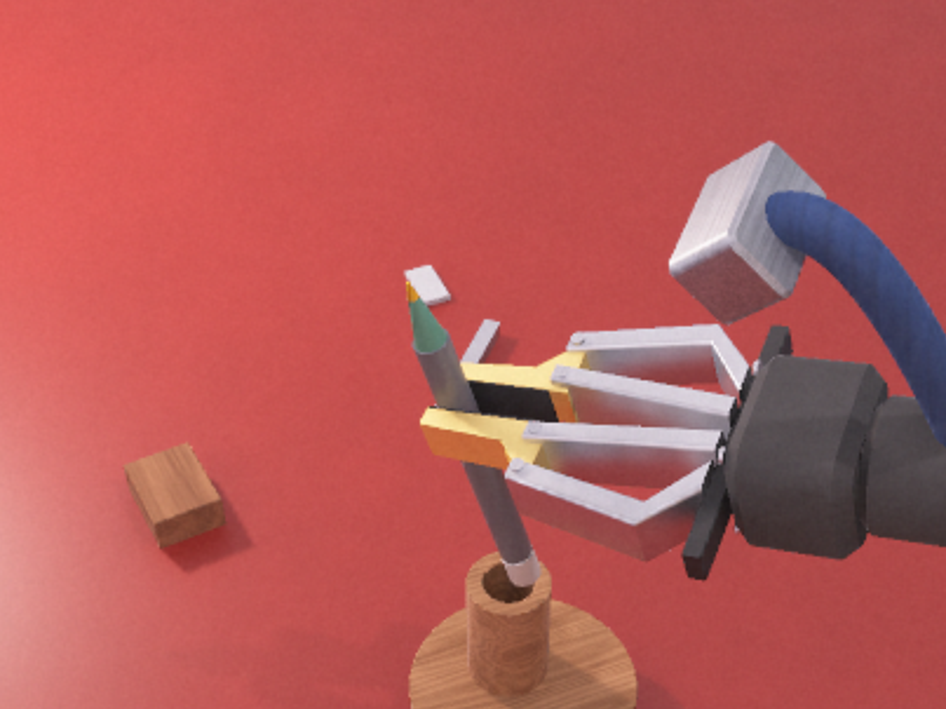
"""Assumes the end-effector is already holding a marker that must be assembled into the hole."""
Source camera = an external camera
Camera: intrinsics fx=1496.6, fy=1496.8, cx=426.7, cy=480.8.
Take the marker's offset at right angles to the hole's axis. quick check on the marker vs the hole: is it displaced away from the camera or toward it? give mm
toward the camera, 2.8 mm
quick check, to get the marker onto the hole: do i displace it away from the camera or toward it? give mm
away from the camera, 2.8 mm
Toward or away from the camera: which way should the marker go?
Away from the camera
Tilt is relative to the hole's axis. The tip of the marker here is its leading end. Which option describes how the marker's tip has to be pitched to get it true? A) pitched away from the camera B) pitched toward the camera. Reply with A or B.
B
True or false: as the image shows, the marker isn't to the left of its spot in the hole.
True
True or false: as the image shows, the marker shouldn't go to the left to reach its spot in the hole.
False
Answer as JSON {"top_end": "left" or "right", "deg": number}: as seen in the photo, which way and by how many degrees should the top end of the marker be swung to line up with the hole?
{"top_end": "right", "deg": 15}
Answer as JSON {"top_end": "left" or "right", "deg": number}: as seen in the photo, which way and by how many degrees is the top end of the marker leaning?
{"top_end": "left", "deg": 15}
